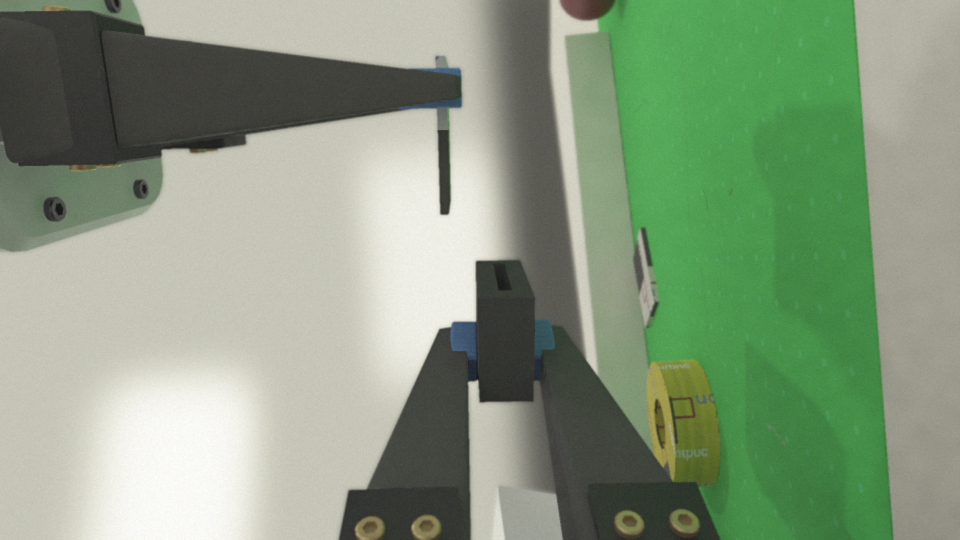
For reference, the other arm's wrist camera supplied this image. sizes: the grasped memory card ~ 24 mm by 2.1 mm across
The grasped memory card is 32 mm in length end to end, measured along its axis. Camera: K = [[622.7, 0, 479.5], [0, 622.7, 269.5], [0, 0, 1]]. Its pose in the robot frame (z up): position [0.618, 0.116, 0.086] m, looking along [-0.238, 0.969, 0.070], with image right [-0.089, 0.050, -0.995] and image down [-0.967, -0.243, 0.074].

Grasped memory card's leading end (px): (446, 207)
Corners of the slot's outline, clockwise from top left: (493, 263), (504, 263), (512, 290), (498, 290)
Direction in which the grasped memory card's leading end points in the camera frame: [0.01, 0.97, 0.24]
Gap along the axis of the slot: 16.1 mm
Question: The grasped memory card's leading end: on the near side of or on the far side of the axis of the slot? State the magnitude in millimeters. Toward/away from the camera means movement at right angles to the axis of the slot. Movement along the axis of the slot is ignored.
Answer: Far side, 1.0 mm
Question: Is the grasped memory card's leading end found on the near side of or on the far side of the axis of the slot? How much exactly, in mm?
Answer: Far side, 1.0 mm
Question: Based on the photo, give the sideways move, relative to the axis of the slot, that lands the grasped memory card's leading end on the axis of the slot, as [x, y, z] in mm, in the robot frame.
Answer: [-1.0, -0.2, -12.7]
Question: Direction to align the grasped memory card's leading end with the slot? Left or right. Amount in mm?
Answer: Right, 12.7 mm
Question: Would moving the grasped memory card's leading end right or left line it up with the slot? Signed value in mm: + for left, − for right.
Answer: -12.7
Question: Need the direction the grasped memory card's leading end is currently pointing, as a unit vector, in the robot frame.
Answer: [-1.00, 0.00, 0.08]
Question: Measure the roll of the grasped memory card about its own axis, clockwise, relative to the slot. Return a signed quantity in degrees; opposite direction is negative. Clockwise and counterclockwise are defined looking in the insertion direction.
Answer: 0
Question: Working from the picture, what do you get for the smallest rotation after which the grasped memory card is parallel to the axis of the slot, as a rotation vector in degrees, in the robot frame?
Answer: [0, 0, 0]
